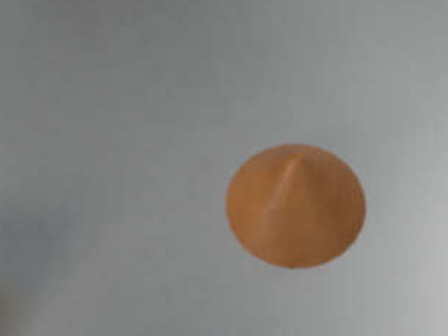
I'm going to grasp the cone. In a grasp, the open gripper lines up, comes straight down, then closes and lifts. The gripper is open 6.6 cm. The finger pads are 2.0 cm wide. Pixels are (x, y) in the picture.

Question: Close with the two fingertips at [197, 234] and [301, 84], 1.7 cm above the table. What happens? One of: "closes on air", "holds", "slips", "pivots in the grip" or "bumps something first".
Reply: slips
